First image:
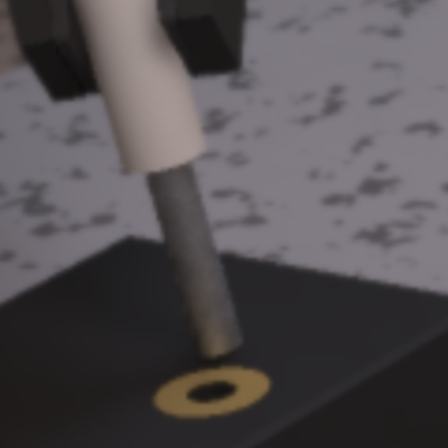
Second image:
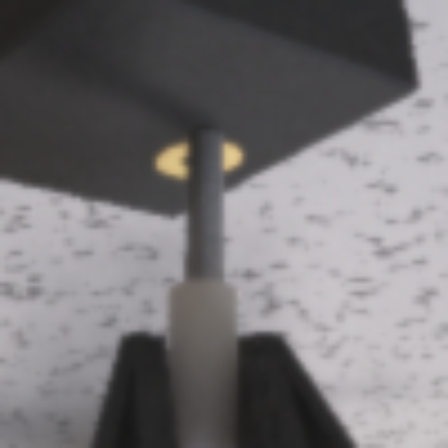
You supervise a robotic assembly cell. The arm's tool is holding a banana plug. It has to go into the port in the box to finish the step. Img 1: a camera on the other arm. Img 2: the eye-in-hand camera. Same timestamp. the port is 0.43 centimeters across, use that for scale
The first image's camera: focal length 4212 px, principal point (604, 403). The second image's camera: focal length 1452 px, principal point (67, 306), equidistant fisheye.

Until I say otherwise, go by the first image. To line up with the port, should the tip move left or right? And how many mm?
Left, 1.3 mm
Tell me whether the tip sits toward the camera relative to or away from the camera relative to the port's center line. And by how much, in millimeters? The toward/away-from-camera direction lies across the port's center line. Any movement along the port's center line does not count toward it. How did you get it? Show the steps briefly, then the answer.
The first image: tip at (221, 352), port at (212, 392)
The second image: tip at (205, 132), port at (199, 159)
Let g be the gap along the axis, d the offset away from the first image's camera, and s the offset to the right in the first image
s ≈ 1.3 mm
In the first image it looks 3.2 mm out along the axis: 0.92 g + 0.39 d = 3.2
In the second image it looks -2.7 mm out along the axis: 0.92 g - 0.4 d - 0.02 s = -2.7
Solving: g = 0.3 mm, d = 7.4 mm
So: Away, 7.4 mm
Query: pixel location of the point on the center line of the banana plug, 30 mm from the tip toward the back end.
(125, 20)
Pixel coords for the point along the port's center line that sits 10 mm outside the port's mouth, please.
(193, 280)
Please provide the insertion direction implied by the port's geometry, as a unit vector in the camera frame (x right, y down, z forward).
[0.12, 0.91, 0.40]
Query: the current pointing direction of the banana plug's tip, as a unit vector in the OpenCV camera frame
[0.23, 0.90, 0.38]
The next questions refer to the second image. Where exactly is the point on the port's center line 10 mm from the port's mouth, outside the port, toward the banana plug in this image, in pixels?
(207, 242)
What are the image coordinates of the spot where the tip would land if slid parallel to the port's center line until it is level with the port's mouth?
(205, 130)
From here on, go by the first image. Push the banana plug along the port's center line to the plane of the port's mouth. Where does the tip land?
(221, 356)
